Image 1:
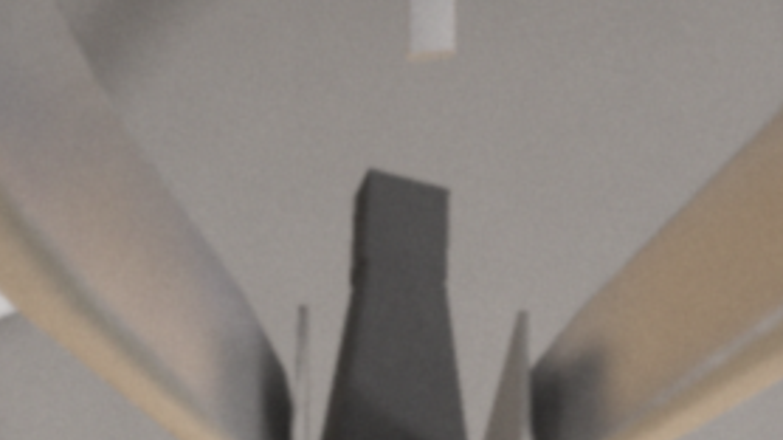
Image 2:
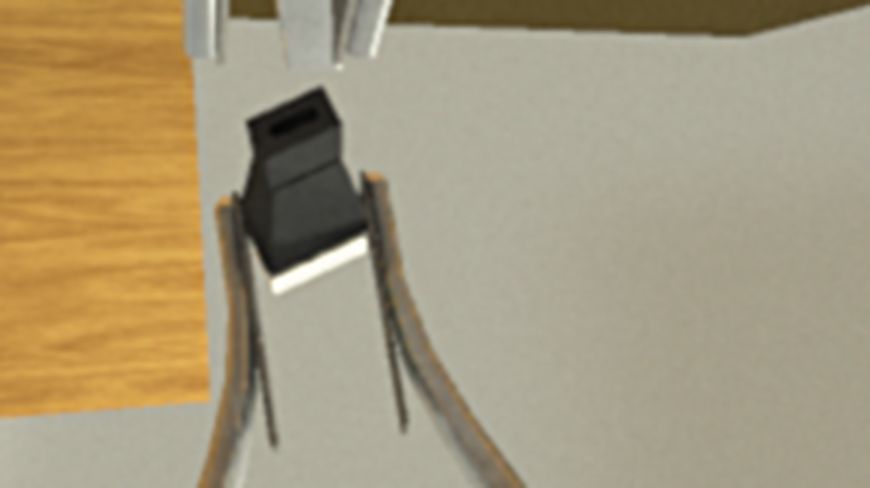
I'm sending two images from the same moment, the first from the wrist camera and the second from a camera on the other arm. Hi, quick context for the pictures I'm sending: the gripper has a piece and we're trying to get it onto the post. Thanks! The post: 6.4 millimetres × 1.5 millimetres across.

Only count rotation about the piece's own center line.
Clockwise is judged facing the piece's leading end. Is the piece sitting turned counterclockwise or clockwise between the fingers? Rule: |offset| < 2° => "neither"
counterclockwise
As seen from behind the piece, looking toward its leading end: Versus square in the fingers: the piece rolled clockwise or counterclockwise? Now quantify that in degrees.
clockwise, 16.7°
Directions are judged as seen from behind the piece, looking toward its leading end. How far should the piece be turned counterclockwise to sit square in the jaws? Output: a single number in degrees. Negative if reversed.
16.7
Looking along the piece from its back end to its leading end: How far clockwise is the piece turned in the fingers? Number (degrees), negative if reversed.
16.7
